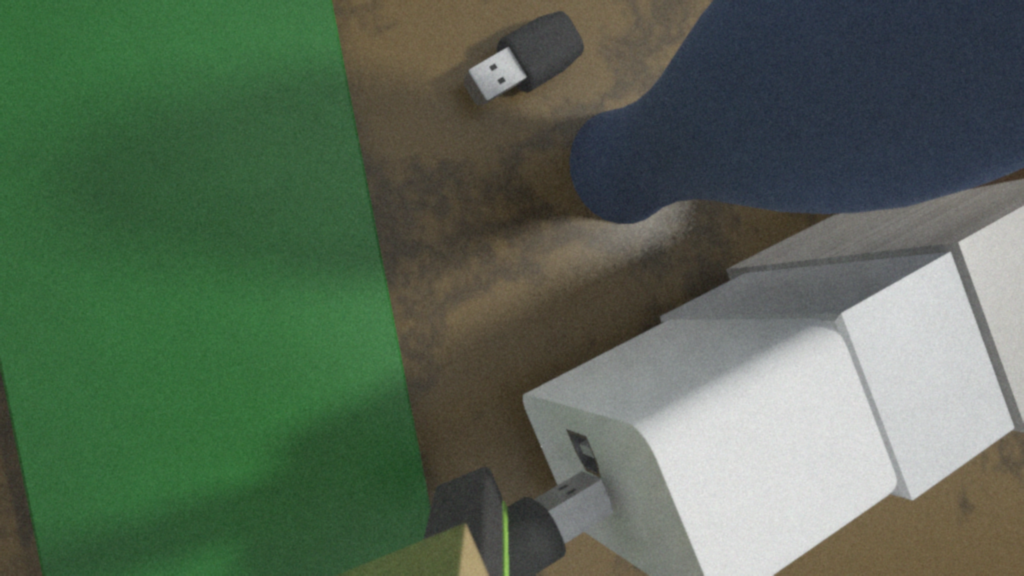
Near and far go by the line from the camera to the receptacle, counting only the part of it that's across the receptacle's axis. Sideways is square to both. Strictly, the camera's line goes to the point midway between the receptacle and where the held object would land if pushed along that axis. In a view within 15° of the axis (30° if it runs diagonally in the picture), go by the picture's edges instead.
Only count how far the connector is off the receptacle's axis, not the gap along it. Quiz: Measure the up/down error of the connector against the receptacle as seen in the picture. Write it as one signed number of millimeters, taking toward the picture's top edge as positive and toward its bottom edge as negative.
-7.5 mm

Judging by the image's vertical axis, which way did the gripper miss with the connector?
Down

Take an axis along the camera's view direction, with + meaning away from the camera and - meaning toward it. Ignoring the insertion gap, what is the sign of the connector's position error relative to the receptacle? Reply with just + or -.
-

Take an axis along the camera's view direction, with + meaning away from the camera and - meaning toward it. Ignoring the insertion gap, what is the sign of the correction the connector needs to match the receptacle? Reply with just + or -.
+
